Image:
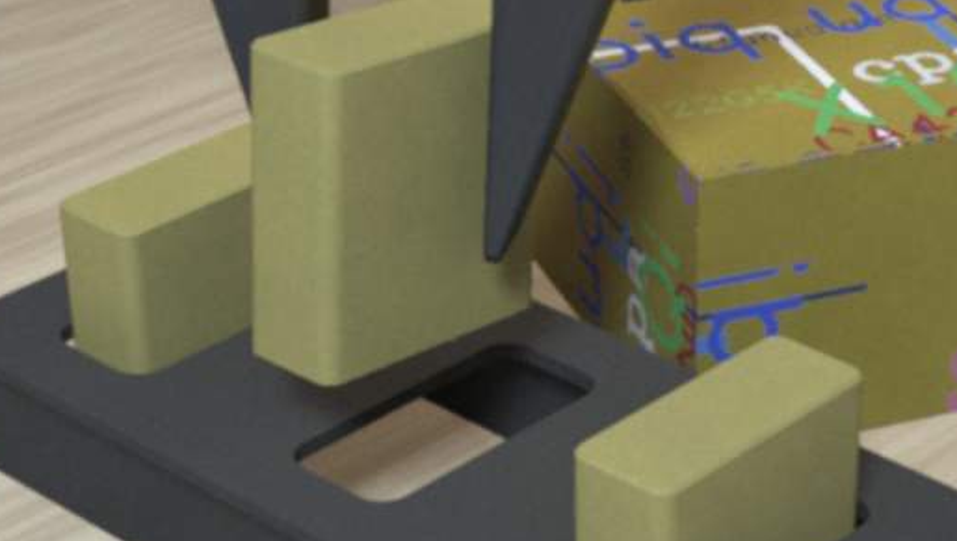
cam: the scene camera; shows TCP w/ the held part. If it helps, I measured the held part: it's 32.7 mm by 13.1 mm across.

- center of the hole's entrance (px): [447, 418]
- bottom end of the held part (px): [395, 329]
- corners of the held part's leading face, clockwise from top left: [250, 353], [456, 274], [533, 307], [328, 389]
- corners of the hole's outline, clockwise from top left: [279, 455], [506, 336], [607, 383], [382, 508]
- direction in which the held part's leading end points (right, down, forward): [-0.07, 0.89, 0.45]
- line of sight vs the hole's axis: 59°
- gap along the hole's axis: 10.3 mm
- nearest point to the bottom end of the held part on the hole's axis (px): [444, 339]
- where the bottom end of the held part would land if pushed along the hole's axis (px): [399, 408]
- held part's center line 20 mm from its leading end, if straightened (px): [388, 168]
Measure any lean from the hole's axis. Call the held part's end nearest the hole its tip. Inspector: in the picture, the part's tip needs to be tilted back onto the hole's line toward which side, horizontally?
Right
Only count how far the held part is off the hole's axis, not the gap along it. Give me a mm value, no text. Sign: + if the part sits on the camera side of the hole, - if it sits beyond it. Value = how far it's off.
-2.6
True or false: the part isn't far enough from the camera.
False
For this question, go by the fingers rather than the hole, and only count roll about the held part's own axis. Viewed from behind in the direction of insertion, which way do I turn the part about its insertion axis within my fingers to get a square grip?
Anticlockwise
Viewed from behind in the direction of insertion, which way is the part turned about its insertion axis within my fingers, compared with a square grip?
Clockwise
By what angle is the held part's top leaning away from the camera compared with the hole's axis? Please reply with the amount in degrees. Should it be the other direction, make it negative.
4
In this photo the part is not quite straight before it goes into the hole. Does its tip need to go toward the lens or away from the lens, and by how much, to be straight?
Away from the lens, 4°
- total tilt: 5°
